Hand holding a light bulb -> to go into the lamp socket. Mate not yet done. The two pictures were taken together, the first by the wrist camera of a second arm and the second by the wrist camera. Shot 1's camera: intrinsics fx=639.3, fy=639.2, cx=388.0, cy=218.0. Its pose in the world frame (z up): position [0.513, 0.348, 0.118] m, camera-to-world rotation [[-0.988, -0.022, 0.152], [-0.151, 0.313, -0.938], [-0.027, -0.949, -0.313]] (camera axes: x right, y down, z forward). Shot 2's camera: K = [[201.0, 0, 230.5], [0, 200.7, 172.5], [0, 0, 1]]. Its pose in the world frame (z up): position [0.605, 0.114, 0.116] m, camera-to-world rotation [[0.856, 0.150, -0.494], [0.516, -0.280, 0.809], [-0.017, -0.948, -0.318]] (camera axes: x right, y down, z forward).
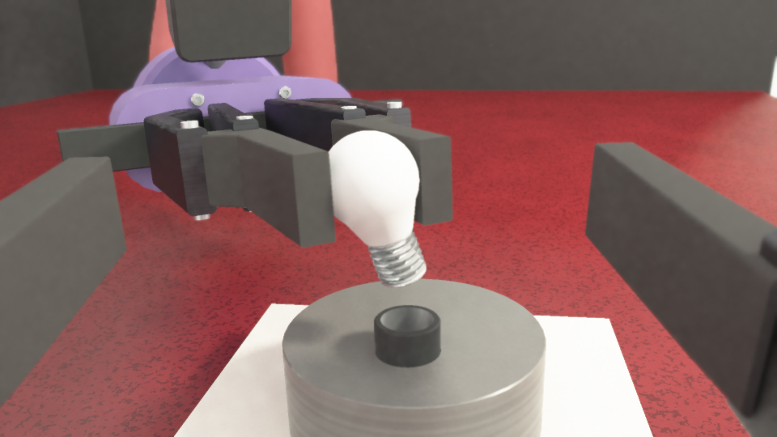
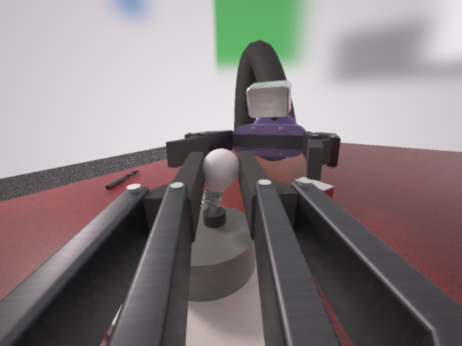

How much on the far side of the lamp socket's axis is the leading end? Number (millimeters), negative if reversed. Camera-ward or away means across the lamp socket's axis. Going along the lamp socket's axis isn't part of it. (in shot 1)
5.8

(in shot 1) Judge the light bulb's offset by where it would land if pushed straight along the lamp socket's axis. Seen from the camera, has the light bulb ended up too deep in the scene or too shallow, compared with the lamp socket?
Too deep

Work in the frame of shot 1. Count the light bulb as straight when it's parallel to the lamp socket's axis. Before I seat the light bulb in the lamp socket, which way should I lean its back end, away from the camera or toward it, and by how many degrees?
Away from the camera, by 7 degrees.

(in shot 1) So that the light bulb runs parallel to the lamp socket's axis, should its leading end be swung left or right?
Left

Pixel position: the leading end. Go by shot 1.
[403, 275]

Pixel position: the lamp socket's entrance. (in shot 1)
[407, 319]

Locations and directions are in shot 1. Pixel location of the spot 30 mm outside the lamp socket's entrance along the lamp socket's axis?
[404, 197]

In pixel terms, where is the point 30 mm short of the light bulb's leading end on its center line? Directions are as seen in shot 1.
[363, 163]

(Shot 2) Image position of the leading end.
[210, 203]

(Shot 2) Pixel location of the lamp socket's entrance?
[214, 211]

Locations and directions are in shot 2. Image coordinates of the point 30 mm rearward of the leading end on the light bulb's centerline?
[223, 160]

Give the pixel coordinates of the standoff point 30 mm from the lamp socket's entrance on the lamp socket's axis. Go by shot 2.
[212, 169]

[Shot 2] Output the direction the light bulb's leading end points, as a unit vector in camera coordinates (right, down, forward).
[-0.29, 0.91, 0.31]

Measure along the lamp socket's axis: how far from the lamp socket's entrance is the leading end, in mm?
8.8 mm

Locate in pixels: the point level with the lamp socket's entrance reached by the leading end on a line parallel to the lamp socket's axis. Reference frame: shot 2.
[211, 215]

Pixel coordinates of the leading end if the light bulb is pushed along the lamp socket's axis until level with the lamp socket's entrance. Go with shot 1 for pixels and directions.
[404, 308]

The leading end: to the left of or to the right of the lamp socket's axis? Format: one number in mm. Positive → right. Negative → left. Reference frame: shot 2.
-2.3

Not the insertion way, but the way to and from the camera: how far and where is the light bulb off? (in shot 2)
5.3 mm too close to the camera
